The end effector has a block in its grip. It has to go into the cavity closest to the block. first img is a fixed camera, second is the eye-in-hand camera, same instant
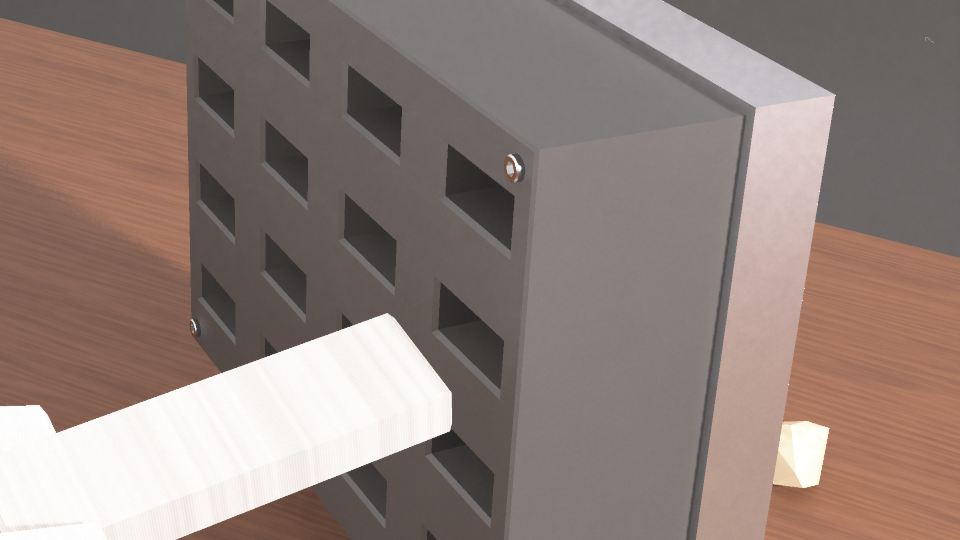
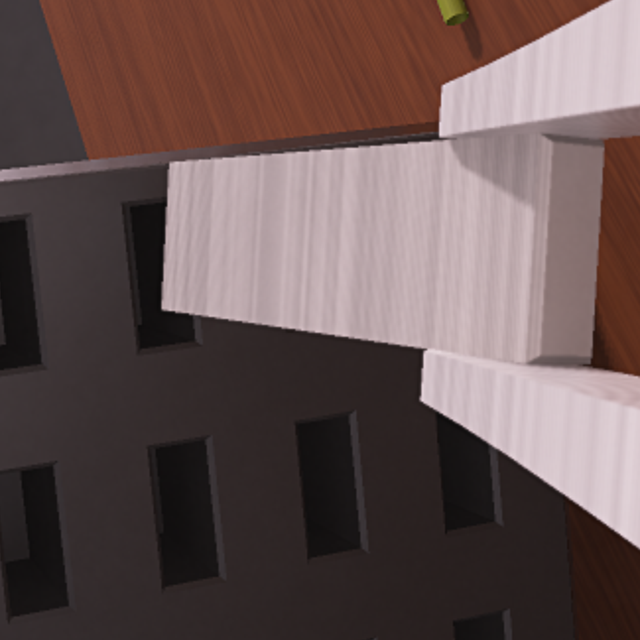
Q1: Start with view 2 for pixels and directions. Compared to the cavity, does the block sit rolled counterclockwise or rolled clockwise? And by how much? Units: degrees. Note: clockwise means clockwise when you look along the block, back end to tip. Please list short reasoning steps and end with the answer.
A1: Across its tip, its midline runs from [183, 304] to [190, 170]
Matched to the cavity, that would run from [193, 303] to [180, 170]
So it's rolled about 10° clockwise
Answer: Clockwise, 10°

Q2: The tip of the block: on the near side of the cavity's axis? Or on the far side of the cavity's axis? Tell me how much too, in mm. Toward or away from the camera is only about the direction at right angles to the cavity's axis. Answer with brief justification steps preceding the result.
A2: View 2: tip at [186, 237], cavity at [162, 274]
View 1: tip at [422, 369], cavity at [466, 336]
Let g be the gap along the axis, d the offset away from view 2's camera, and s the offset downward in view 2
s ≈ -6.9 mm
In view 2 it looks 2.9 mm out along the axis: 0.35 g + 0.94 d + 0.04 s = 2.9
In view 1 it looks 9.0 mm out along the axis: 0.9 g + 0.32 d + 0.3 s = 9.0
Solving: g = 12.8 mm, d = -1.4 mm
Answer: Near side, 1.4 mm

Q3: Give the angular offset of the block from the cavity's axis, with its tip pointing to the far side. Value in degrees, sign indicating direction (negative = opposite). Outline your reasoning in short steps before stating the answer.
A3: If it were straight, the block would be seen about 21° from end-on
It's seen about 31° from end-on
Its back end leans 31 - 21 = 10° to the far side, so its tip points to the near side
Answer: -10

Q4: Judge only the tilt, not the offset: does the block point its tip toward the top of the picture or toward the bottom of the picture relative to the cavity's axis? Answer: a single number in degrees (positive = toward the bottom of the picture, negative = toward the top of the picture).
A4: 2

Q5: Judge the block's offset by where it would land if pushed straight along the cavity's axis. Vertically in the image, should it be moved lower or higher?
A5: Lower
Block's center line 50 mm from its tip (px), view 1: [162, 467]
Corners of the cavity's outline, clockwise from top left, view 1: [436, 282], [501, 342], [497, 393], [433, 330]
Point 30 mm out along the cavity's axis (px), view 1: [319, 368]
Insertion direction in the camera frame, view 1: [0.88, -0.17, 0.45]
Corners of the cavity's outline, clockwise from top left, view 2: [126, 206], [183, 200], [197, 341], [141, 349]
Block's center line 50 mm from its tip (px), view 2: [388, 244]
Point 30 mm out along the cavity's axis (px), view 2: [230, 286]
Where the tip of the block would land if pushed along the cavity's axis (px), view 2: [160, 235]
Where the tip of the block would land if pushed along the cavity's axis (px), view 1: [484, 355]

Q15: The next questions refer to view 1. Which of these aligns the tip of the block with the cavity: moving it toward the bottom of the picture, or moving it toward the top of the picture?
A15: Up

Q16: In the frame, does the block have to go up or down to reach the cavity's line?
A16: It has to go up in the frame.
